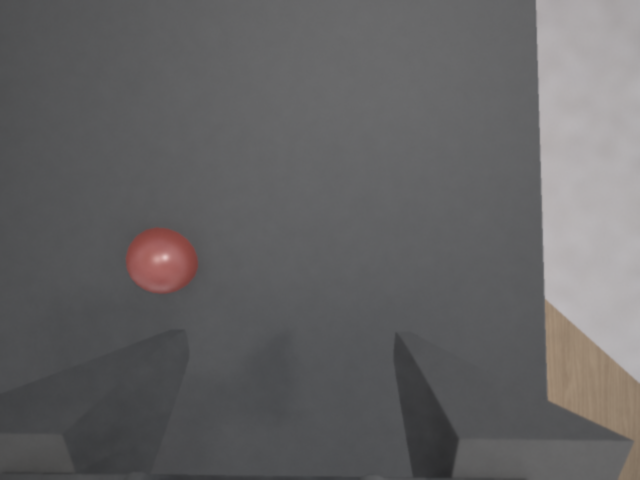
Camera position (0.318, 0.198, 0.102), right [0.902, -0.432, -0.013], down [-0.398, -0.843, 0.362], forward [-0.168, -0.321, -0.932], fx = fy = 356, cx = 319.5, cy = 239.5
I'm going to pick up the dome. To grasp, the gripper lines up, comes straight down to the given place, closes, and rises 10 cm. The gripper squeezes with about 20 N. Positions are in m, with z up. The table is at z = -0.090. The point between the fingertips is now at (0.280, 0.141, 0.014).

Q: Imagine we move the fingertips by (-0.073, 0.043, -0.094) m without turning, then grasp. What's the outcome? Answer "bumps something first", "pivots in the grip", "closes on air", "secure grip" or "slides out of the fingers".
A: closes on air

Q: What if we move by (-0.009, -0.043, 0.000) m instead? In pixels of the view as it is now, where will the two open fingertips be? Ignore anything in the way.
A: (234, 445) and (415, 447)

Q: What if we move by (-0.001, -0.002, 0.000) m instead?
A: (189, 349) and (393, 351)

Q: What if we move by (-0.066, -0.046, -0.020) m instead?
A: (134, 446) and (279, 448)

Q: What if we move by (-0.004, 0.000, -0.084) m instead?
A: (238, 244) and (357, 245)

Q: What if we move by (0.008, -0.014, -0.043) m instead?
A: (259, 297) and (406, 298)

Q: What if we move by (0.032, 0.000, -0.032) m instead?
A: (292, 257) and (461, 258)
